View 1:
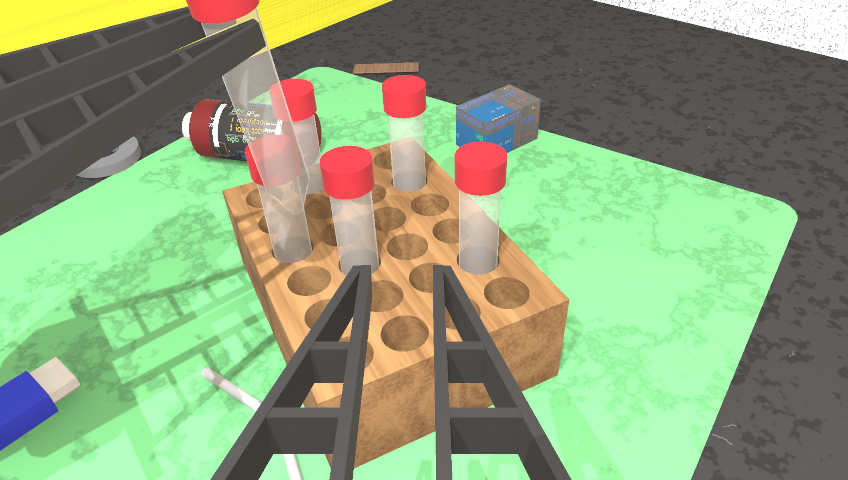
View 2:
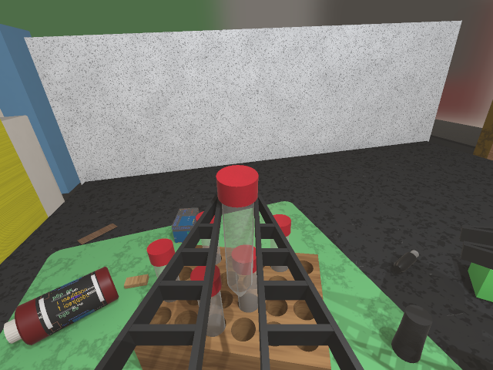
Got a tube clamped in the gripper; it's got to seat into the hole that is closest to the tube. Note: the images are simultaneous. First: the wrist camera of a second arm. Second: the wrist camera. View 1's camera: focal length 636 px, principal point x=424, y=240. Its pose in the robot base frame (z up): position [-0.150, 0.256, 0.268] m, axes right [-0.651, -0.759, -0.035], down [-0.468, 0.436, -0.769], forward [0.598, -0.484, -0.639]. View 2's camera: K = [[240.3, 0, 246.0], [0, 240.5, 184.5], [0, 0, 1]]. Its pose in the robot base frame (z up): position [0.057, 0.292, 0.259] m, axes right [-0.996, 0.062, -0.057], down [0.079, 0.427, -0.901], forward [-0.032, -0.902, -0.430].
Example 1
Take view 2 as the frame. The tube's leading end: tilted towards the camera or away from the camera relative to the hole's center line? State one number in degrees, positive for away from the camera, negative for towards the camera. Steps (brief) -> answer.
If it were straight, the tube would be seen about 40° from end-on
It's seen about 33° from end-on
Its top leans 40 - 33 = 7° towards the camera, so its leading end points away from the camera
=> 7

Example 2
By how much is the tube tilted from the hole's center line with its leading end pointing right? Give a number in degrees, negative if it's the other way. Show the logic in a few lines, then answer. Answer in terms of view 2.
Leading end at x=240, y=293
50 mm back along its center line: x=239, y=250
If it were straight, that would be at x=235, y=244
The difference has a component of 3.1 px right
At about 1.44 px/mm, that's 3.1 / 1.44 = 2.2 mm
Its top leans asin(2.2 / 50) = 3° that way, so its leading end points left
=> -3

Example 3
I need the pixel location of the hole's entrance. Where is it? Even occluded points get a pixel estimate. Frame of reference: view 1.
x=309, y=280

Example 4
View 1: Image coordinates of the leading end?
x=297, y=211

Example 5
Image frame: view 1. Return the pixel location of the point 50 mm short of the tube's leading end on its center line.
x=265, y=119

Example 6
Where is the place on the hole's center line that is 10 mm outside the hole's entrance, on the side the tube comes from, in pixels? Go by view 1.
x=306, y=265

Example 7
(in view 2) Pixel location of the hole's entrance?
x=243, y=329

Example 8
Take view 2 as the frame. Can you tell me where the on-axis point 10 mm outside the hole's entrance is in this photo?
x=242, y=321

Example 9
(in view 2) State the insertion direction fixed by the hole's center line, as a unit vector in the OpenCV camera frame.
[0.06, 0.90, 0.43]

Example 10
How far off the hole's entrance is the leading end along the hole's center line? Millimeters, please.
41.9 mm

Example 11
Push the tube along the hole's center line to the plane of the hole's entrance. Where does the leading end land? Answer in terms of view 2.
x=243, y=327

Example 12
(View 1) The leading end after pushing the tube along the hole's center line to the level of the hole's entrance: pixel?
x=311, y=279

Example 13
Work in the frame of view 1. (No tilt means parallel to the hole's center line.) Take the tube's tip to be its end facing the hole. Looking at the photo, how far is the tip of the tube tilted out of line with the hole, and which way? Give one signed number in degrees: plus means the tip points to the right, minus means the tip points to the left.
6°
